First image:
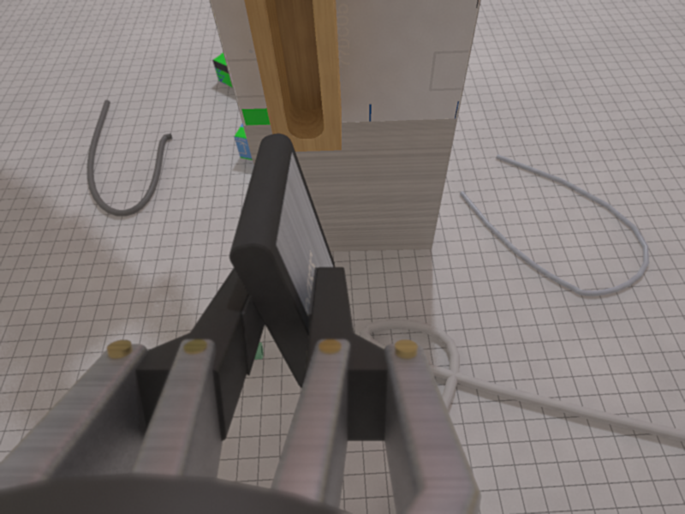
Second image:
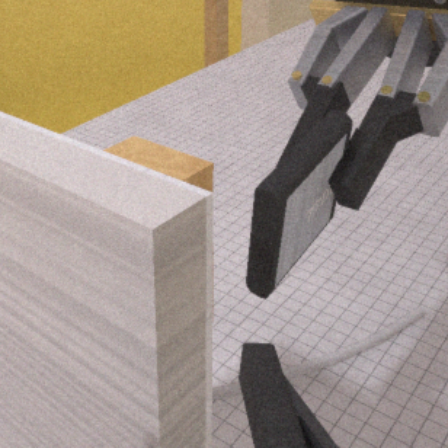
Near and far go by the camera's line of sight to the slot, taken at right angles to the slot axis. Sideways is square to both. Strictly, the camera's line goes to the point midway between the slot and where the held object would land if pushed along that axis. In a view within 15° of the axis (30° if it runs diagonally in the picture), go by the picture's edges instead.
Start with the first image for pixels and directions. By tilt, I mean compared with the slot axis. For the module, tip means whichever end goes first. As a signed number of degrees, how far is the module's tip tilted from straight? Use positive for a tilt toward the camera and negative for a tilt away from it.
-14°

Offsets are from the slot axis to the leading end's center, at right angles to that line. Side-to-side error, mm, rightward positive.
5 mm

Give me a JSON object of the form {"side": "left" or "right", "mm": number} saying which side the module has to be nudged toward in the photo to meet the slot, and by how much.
{"side": "left", "mm": 5}

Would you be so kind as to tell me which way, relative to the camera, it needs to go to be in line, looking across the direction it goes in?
Toward the camera

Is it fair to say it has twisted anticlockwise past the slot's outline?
Yes

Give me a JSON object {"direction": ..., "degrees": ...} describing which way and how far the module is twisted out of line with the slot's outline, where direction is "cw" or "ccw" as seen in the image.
{"direction": "ccw", "degrees": 12}

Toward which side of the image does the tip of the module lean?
Right

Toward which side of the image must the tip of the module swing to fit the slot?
Left

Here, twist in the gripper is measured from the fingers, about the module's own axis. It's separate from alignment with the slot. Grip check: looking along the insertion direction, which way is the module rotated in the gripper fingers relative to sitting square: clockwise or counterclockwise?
Counterclockwise
